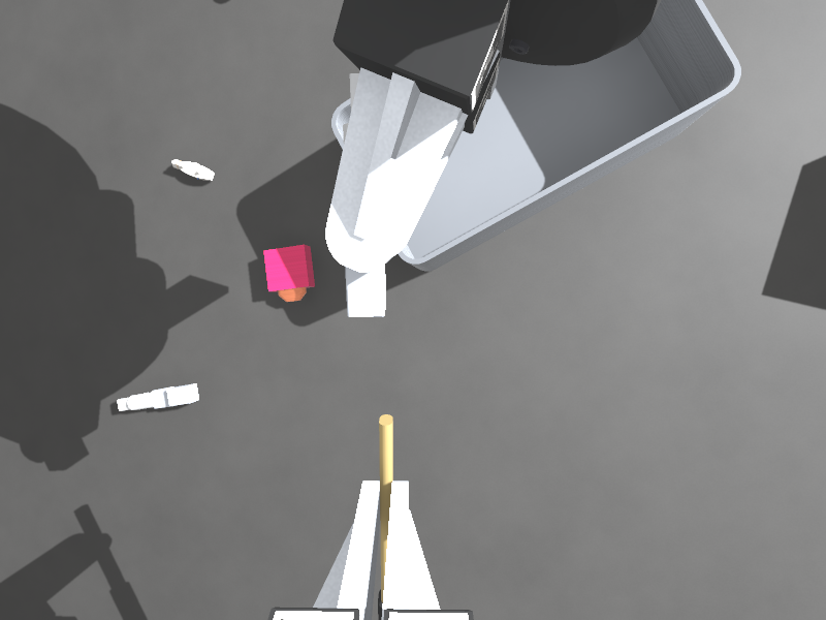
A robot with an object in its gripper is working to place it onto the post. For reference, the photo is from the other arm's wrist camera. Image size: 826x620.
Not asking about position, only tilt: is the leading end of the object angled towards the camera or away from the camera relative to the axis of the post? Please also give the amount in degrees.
towards, 0.5 deg

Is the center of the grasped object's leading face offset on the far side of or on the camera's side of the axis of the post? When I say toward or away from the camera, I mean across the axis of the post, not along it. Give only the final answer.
far side

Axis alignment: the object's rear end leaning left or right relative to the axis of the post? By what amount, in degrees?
left, 0.6 deg

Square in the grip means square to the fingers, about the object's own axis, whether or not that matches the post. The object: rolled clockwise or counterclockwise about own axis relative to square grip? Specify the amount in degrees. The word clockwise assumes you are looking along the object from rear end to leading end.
counterclockwise, 10.8 deg

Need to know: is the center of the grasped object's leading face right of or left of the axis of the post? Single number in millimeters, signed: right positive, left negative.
-4.7

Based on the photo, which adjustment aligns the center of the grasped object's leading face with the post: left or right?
right

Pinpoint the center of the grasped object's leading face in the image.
x=367, y=311

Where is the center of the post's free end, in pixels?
x=386, y=419

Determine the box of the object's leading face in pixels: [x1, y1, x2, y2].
[347, 305, 386, 317]

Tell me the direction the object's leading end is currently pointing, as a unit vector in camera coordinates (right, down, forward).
[0.00, 0.96, 0.27]

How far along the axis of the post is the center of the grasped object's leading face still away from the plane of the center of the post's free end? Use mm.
29.4 mm

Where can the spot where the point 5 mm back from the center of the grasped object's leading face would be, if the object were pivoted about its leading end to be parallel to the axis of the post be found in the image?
x=367, y=293

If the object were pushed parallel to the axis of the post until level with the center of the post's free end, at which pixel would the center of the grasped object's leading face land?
x=369, y=406
